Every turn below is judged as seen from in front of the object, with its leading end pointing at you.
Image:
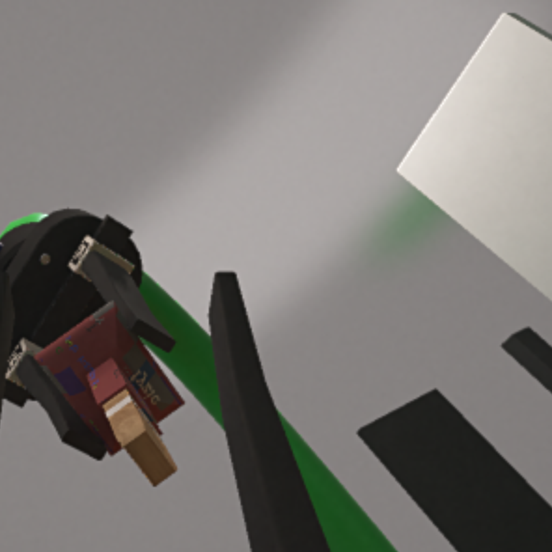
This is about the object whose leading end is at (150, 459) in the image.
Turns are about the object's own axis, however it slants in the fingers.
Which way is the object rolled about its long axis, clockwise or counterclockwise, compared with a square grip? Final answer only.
Clockwise
